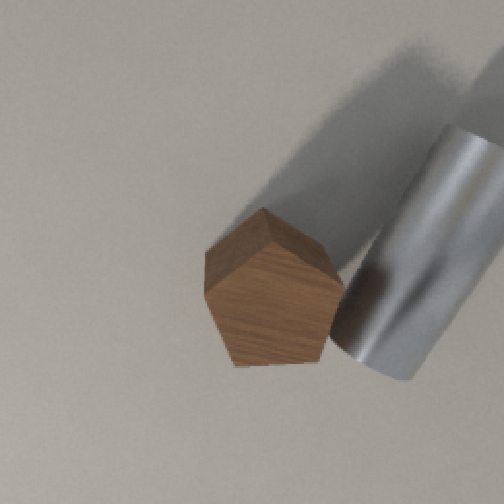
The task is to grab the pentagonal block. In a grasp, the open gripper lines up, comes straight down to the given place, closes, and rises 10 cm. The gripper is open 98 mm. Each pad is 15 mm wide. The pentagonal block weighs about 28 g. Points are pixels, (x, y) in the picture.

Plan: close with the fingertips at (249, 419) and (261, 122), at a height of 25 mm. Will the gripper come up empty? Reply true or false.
false
